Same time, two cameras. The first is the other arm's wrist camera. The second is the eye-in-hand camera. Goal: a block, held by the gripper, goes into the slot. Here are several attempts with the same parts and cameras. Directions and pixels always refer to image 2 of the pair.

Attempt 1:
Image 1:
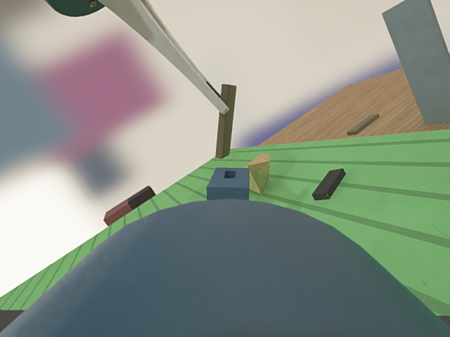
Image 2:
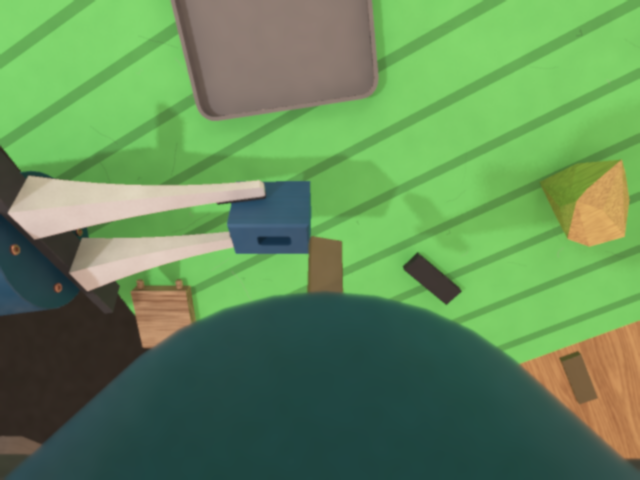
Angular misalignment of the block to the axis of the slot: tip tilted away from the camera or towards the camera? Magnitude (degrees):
towards, 6 deg
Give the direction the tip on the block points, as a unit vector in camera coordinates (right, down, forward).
[0.01, -0.83, 0.55]

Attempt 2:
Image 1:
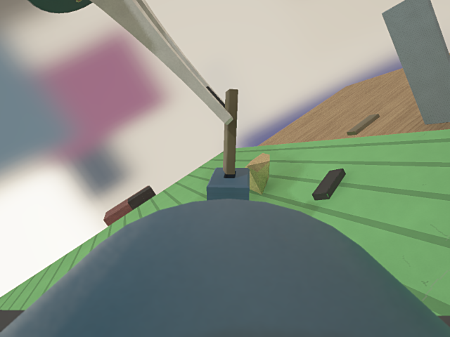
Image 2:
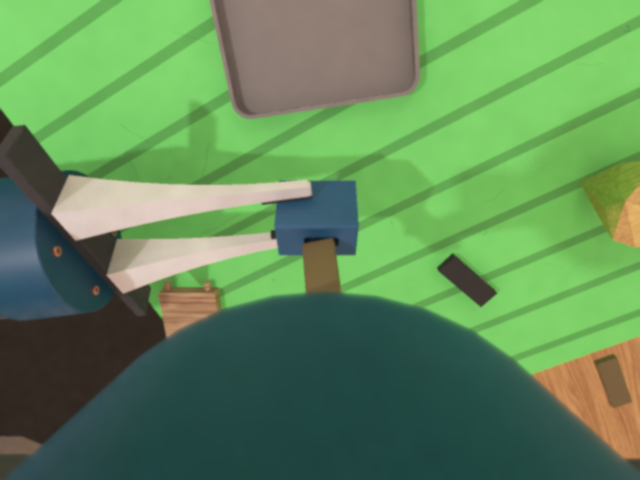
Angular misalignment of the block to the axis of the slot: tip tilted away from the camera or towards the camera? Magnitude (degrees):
towards, 2 deg
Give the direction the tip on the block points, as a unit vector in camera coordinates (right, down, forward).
[-0.09, -0.79, 0.61]

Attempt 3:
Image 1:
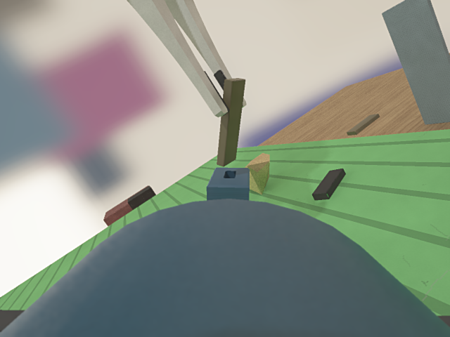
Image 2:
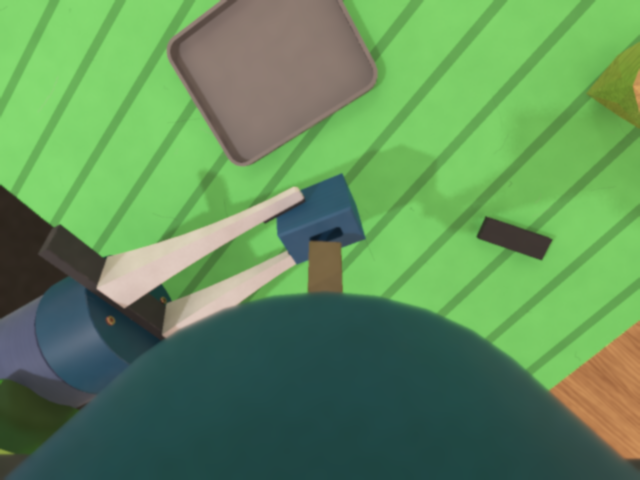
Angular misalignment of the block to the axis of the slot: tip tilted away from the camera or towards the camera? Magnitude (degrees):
towards, 9 deg
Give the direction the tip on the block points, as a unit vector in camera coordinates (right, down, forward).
[0.01, -0.77, 0.63]

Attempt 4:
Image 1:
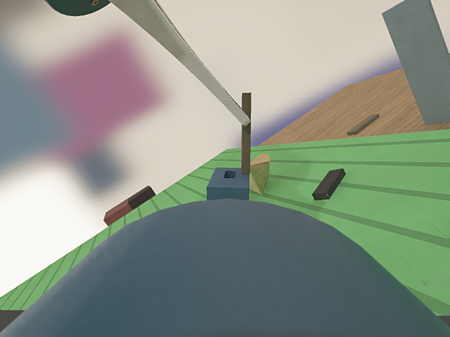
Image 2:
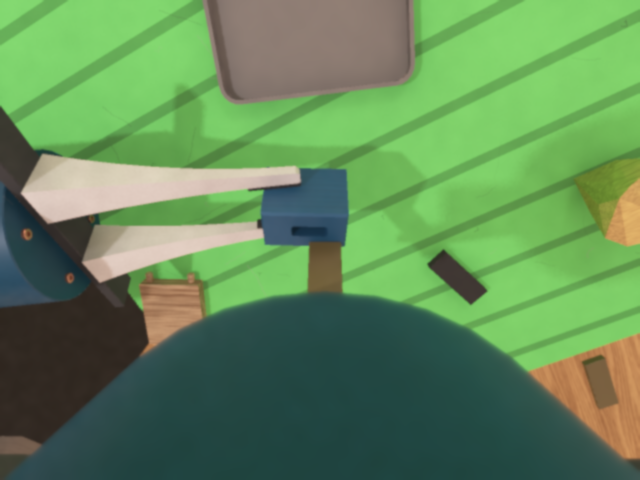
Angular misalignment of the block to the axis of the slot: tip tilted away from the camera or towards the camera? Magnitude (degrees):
0 deg
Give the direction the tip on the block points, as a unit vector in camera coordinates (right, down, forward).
[0.01, -0.77, 0.63]

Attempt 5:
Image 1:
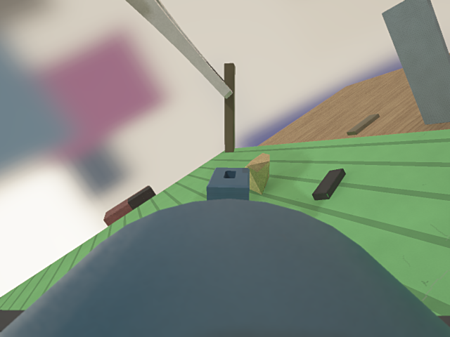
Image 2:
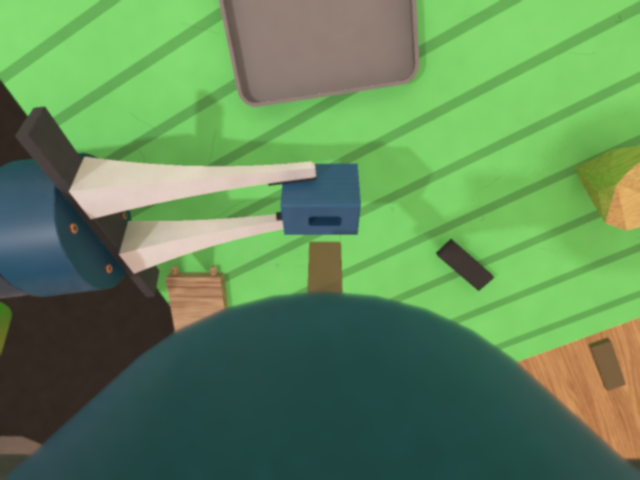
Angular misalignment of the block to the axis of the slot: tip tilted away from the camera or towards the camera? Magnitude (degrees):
0 deg
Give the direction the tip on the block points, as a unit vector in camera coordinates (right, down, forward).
[0.01, -0.77, 0.63]
